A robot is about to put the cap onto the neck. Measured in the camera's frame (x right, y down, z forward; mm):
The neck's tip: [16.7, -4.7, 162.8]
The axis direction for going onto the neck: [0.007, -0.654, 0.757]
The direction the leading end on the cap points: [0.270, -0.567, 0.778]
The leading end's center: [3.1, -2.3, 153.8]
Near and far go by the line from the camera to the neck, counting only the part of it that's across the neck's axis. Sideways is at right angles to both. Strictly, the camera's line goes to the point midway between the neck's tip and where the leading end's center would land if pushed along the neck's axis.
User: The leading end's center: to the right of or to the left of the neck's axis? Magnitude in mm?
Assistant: Left, 13.1 mm

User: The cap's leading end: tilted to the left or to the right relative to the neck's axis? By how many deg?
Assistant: Right, 15°

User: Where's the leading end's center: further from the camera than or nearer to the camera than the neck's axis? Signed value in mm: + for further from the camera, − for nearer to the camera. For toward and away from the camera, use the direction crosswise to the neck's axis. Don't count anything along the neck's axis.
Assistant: -5.3

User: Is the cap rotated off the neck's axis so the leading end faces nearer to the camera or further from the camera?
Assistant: Further
